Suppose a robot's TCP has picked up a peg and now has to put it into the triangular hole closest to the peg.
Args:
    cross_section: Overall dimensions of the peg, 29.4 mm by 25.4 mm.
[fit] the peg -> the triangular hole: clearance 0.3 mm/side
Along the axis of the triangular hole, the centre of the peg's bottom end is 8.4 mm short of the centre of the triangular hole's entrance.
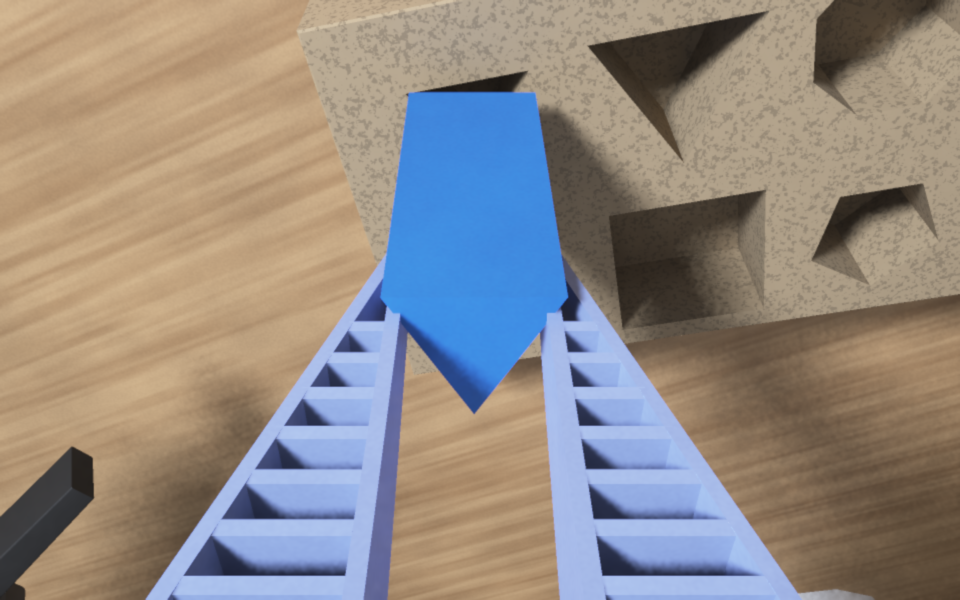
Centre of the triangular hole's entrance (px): (473, 115)
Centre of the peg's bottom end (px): (472, 126)
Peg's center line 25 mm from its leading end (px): (472, 176)
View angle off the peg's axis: 25 degrees
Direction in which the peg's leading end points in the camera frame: [-0.01, -0.60, 0.80]
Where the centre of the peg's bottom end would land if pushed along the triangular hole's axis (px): (472, 110)
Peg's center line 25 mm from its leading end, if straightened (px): (472, 180)
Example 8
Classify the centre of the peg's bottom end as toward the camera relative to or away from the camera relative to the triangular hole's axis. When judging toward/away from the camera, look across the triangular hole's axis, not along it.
Toward
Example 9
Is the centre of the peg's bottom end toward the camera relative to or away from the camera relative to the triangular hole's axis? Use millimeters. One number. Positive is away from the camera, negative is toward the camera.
-1.3
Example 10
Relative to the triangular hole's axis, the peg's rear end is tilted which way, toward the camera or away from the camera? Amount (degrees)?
2 degrees toward
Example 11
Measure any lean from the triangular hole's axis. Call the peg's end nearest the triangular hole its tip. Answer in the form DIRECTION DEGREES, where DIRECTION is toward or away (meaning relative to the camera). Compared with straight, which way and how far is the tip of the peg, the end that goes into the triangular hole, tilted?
away 2
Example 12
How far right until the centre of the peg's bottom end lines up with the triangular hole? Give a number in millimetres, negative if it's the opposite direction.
0.3
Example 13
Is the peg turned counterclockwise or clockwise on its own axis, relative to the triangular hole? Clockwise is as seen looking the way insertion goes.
Clockwise
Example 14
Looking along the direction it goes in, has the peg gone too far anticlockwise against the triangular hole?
No
